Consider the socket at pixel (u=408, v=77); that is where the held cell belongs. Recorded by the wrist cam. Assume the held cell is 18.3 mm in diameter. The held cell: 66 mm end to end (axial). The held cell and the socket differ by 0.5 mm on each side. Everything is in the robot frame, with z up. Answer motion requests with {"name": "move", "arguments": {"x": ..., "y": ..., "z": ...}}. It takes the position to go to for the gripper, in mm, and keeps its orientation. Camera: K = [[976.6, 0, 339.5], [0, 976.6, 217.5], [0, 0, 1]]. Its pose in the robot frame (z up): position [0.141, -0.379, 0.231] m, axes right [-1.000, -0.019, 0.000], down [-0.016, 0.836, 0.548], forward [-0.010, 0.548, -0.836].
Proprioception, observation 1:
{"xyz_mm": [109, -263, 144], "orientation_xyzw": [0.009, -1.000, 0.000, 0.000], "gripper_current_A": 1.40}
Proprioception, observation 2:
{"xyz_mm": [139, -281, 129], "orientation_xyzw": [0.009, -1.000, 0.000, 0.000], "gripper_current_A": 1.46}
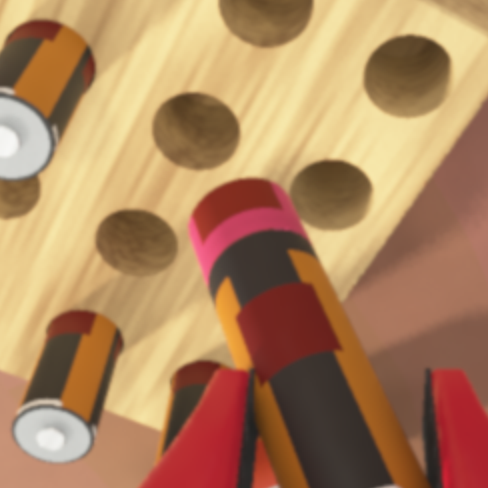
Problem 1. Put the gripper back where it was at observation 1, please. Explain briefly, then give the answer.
Now at [139, -281, 129]
Move by [-30, 18, 15]
x: 139 - 30 = 109
y: -281 + 18 = -263
z: 129 + 15 = 144
Answer: {"name": "move", "arguments": {"x": 109, "y": -263, "z": 144}}
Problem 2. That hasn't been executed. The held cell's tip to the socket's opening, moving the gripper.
{"name": "move", "arguments": {"x": 108, "y": -286, "z": 81}}
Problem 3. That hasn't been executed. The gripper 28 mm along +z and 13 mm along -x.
{"name": "move", "arguments": {"x": 126, "y": -281, "z": 157}}
